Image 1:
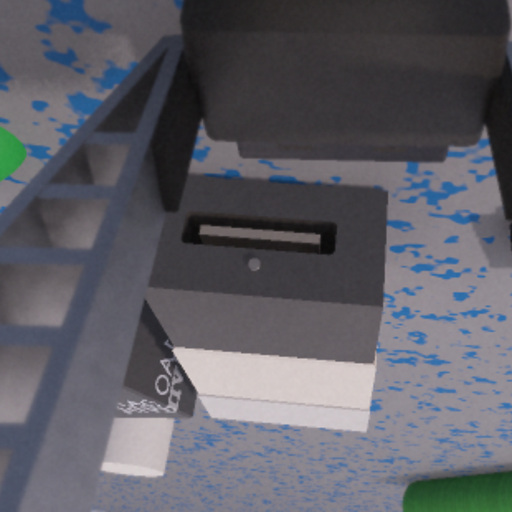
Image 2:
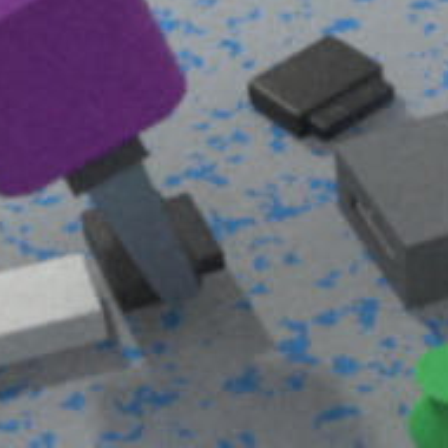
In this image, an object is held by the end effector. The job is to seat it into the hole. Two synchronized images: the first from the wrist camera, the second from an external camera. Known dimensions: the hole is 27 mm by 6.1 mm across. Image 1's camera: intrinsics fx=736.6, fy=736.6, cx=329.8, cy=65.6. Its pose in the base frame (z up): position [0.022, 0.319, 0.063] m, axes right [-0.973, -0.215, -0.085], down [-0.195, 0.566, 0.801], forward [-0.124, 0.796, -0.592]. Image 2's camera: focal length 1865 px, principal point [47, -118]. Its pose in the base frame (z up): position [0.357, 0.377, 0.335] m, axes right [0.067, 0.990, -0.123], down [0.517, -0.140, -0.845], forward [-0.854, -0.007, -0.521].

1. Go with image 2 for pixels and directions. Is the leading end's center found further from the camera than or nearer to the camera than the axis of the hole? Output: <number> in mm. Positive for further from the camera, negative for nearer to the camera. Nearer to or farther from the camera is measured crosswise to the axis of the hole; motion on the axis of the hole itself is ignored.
+8.2
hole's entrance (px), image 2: [372, 231]
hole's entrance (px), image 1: [259, 232]
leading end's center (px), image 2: [207, 229]
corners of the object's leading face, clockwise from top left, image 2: [187, 190], [224, 252], [227, 270], [190, 207]
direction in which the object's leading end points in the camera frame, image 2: [0.95, -0.25, 0.18]
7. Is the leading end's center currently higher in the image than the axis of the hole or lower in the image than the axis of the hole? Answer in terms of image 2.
higher
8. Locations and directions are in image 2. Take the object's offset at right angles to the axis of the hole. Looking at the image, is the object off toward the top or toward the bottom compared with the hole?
It's off toward the top of the image.
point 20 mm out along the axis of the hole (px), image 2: [297, 254]
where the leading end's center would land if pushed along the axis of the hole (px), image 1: [340, 255]
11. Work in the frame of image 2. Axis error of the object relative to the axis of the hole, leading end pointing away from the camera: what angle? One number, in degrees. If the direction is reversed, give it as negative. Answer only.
0
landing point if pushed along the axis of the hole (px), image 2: [347, 186]
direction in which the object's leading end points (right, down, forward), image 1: [0.00, 0.59, 0.80]
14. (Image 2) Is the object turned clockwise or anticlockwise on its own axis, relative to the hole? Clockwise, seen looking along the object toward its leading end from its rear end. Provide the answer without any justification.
anticlockwise
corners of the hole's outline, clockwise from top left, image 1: [187, 210], [337, 222], [334, 255], [179, 242]
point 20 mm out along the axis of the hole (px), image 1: [248, 178]
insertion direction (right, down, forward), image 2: [0.95, -0.25, 0.18]
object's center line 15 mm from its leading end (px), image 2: [150, 246]
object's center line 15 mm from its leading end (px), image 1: [343, 74]
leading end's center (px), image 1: [342, 142]
